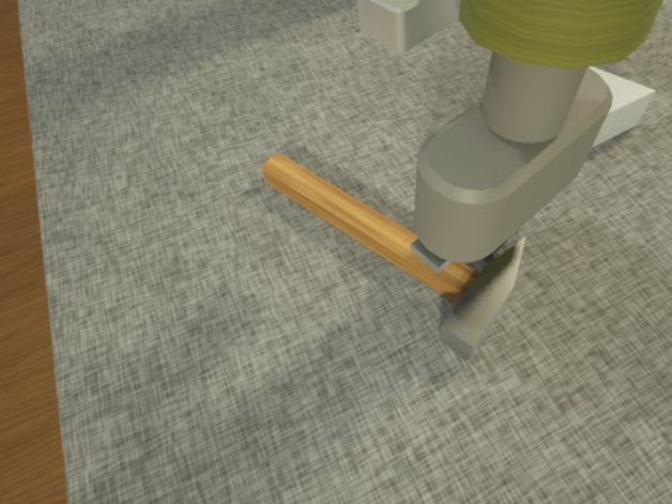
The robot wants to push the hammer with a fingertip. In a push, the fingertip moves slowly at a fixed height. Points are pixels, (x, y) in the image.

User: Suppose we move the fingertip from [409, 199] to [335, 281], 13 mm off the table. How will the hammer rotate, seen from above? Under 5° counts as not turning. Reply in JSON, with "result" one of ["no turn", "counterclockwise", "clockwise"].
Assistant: {"result": "counterclockwise"}
